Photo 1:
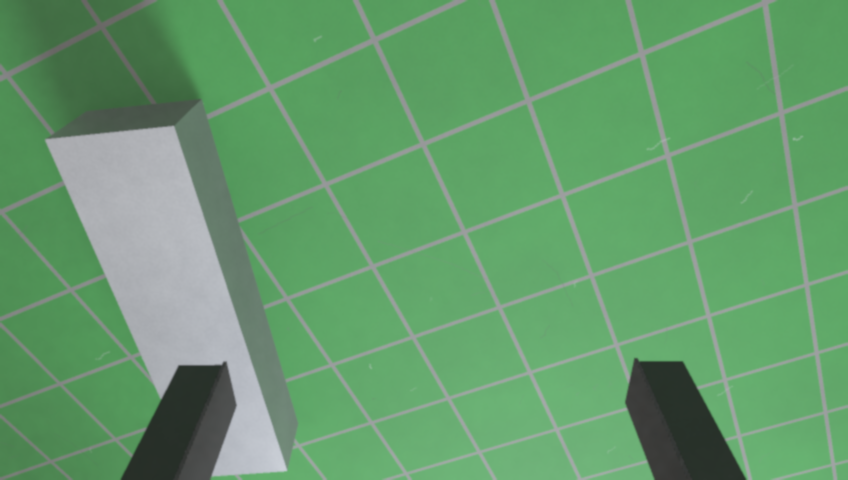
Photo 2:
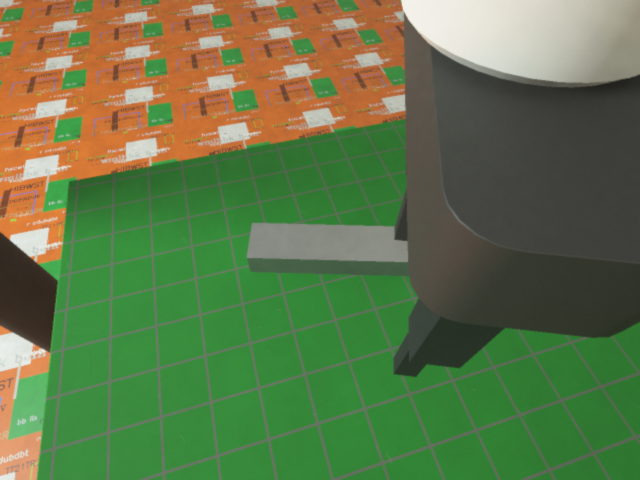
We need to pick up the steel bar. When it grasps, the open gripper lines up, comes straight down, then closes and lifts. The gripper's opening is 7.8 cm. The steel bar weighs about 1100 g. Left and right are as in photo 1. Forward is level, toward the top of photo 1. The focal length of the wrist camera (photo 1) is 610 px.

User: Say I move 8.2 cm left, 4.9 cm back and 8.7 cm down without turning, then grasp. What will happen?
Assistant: It's held firmly, and lifts cleanly.
